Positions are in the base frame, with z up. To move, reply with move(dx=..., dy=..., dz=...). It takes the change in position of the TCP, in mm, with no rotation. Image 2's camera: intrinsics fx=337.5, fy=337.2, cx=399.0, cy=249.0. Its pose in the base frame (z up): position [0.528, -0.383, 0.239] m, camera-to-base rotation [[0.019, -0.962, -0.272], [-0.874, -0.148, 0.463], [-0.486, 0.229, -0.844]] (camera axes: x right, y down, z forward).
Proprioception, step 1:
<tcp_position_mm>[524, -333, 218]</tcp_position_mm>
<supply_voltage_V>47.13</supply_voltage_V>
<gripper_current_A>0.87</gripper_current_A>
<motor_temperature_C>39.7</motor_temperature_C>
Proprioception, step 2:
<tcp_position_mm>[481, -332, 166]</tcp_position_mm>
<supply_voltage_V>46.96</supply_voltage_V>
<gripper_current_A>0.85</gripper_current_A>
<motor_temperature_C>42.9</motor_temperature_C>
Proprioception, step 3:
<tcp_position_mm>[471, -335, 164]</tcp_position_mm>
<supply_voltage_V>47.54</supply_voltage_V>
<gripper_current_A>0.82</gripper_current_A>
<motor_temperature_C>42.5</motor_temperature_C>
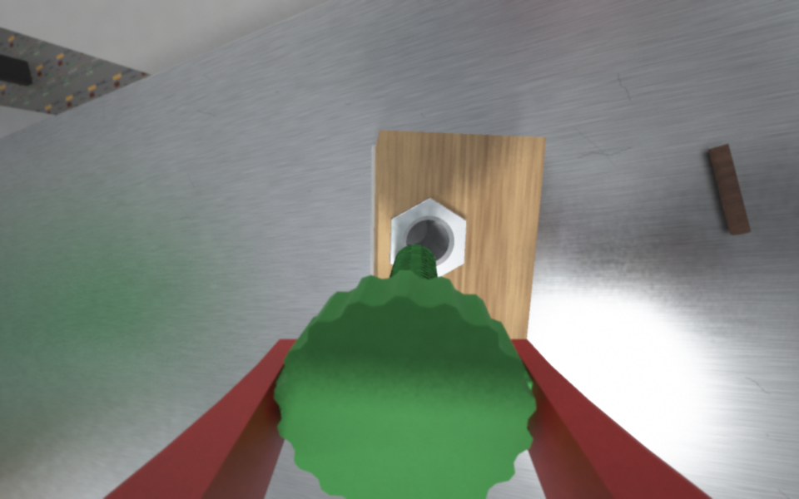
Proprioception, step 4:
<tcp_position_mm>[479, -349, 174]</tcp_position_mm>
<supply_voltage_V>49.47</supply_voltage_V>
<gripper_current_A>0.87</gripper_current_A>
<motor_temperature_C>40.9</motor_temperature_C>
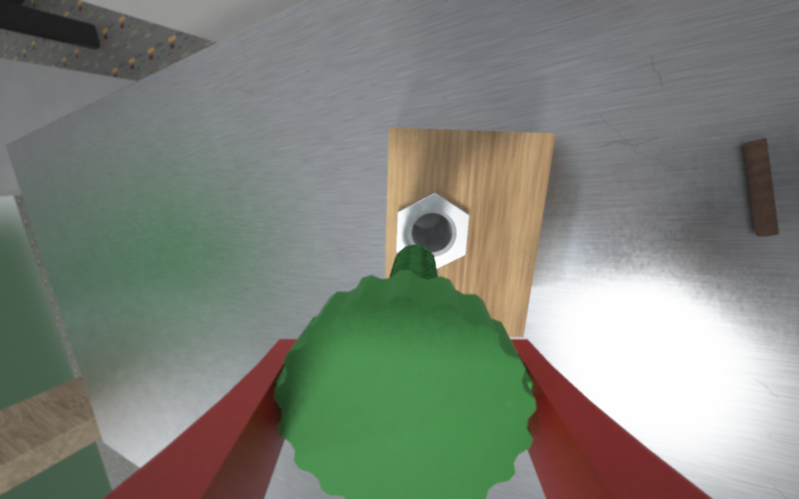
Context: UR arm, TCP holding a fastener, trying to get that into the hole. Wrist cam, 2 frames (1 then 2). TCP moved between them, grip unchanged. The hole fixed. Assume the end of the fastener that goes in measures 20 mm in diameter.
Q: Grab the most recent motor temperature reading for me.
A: 40.9 C
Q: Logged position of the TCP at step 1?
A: [524, -333, 218]
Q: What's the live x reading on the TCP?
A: 479 mm
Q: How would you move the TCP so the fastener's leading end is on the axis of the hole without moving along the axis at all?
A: move(dx=11, dy=-8, dz=-4)
